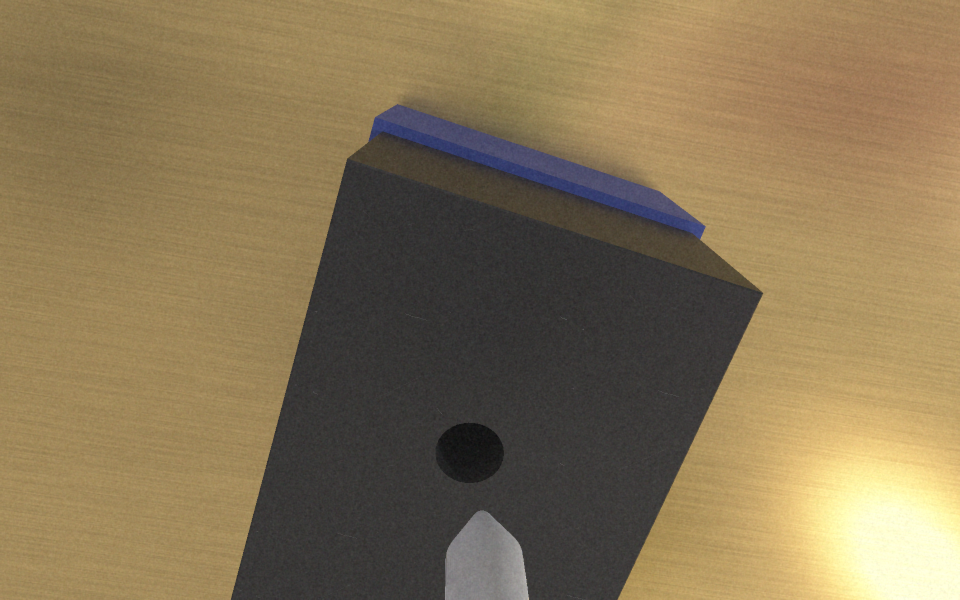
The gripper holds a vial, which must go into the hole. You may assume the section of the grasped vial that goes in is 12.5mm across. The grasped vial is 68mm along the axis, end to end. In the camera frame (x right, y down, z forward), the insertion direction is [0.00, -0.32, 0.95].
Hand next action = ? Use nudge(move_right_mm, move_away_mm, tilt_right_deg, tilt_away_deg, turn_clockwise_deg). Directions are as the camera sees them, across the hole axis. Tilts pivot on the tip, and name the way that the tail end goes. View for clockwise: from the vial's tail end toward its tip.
nudge(-2.5, 1.7, -2, 1, 0)
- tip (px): (481, 518)
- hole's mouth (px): (469, 453)
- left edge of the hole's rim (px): (435, 452)
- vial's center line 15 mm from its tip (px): (485, 574)
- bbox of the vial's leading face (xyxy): [473, 510, 490, 525]
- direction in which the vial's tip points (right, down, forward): [-0.03, -0.30, 0.95]

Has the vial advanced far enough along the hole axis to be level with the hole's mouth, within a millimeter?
no
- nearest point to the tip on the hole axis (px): (467, 526)
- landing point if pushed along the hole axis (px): (481, 446)
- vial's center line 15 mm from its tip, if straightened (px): (481, 576)
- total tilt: 2°
